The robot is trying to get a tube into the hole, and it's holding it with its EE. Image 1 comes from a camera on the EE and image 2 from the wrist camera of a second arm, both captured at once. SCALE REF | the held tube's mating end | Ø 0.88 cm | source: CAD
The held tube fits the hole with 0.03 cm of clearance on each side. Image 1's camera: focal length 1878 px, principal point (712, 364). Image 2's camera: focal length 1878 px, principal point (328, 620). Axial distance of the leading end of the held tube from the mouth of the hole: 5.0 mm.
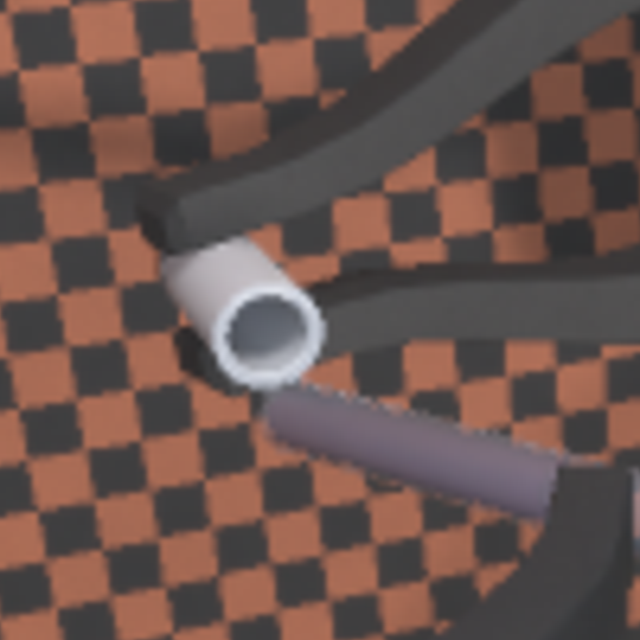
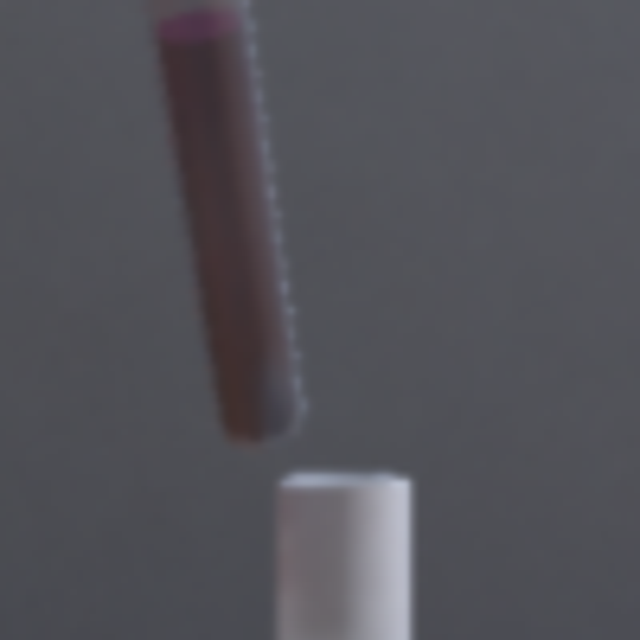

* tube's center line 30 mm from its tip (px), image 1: (480, 469)
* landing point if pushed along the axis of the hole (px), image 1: (273, 400)
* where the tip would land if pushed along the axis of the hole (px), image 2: (261, 479)
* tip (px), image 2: (261, 428)
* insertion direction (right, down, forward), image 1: [-0.44, -0.29, 0.85]
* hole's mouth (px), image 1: (269, 336)
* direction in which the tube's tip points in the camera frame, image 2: [0.11, 0.78, 0.61]
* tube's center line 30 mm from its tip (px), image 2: (217, 142)
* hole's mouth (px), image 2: (343, 480)
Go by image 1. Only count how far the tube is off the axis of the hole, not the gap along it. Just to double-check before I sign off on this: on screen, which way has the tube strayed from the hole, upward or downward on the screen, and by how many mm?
Downward, 8.2 mm
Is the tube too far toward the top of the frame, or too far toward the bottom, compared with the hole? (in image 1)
Too far toward the bottom
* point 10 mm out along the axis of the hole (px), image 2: (343, 377)
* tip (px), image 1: (283, 413)
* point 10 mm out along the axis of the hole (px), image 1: (289, 360)
